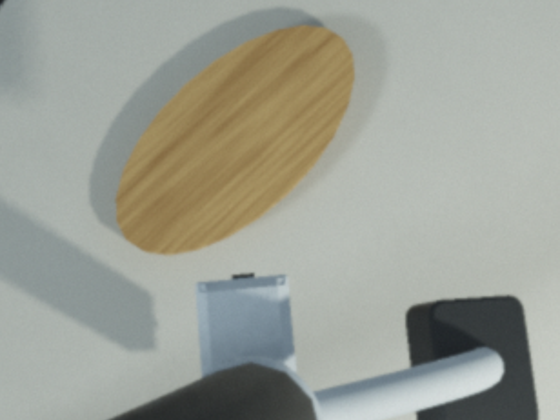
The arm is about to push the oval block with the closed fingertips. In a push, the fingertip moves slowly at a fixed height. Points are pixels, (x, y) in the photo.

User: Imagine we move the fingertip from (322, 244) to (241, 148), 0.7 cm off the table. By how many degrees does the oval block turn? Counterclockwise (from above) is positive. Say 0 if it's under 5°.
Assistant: 0
